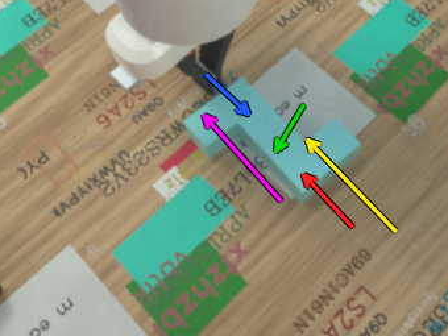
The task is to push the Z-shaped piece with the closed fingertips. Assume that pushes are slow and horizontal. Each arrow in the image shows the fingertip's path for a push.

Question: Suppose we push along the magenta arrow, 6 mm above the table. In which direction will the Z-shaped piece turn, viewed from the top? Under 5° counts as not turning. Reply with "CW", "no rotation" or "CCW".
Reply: CW
